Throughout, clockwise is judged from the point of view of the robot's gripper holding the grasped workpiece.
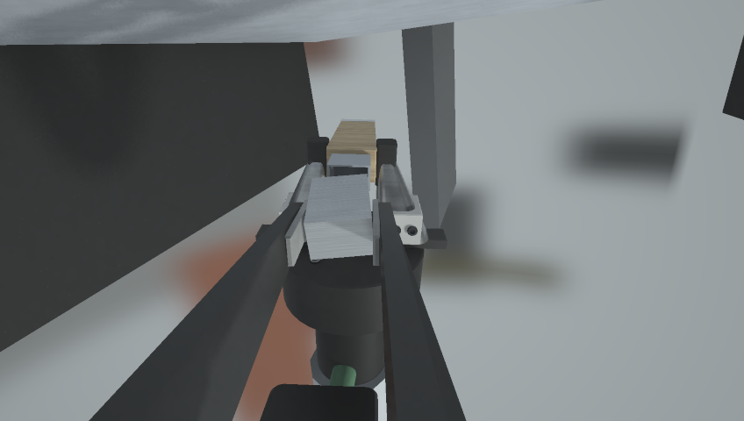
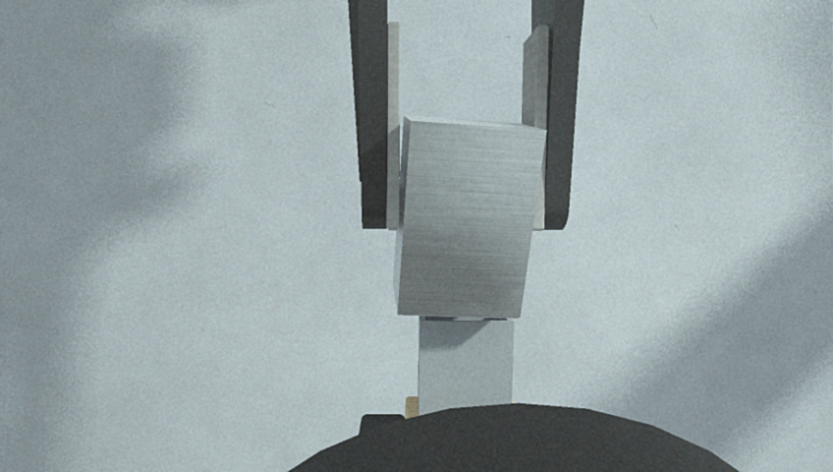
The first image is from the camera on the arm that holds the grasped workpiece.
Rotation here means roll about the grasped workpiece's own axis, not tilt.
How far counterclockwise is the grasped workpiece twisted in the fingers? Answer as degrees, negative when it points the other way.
3

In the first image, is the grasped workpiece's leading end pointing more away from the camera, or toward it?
Away

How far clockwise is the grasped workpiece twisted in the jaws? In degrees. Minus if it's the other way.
-3
